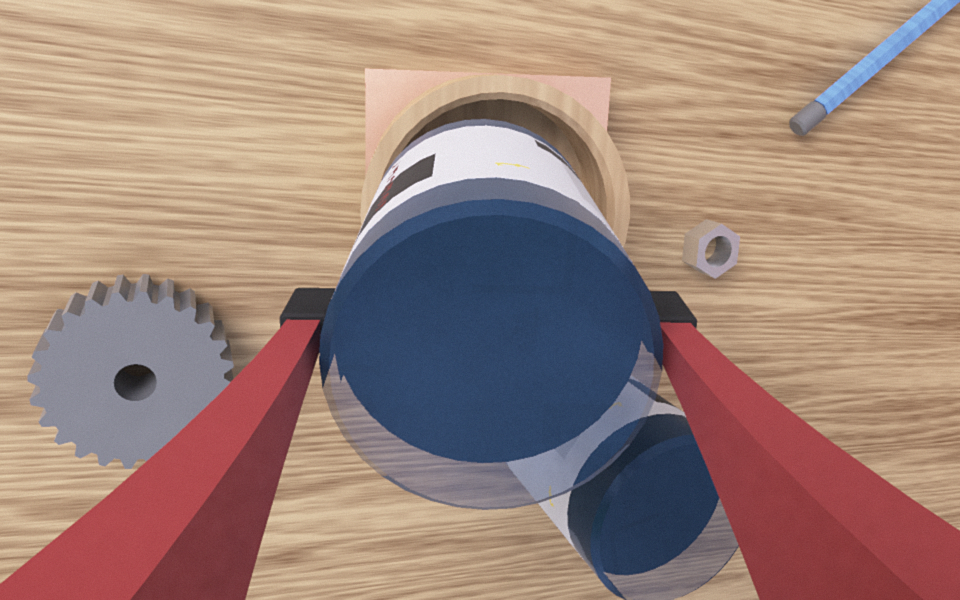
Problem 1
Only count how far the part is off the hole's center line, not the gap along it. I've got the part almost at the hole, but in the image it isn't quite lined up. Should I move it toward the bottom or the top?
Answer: bottom

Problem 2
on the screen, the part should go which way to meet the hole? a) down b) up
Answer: a

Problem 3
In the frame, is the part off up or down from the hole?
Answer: up

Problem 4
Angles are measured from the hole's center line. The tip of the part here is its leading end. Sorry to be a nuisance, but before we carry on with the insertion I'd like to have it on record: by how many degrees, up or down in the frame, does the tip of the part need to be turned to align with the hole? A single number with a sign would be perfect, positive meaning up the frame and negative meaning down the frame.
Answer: -5°

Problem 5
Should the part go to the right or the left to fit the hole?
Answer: It should go to the right.

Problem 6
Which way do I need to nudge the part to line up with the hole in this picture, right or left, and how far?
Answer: Right, 7.0 mm

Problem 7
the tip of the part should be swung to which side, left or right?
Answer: left

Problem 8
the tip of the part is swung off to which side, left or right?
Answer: right

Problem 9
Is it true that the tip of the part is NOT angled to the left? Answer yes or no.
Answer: yes
